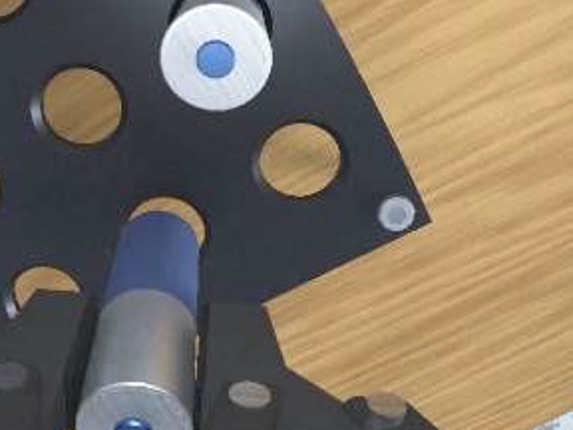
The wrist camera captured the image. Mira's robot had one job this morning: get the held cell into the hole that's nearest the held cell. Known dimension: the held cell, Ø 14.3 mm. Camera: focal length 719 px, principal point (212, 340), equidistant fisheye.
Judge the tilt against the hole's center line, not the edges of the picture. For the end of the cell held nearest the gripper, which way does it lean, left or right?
right
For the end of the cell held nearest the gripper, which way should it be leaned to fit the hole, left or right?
left
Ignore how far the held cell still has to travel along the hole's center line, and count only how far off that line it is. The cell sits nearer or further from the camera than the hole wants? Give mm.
Nearer, 0.9 mm.
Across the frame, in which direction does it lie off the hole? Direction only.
left
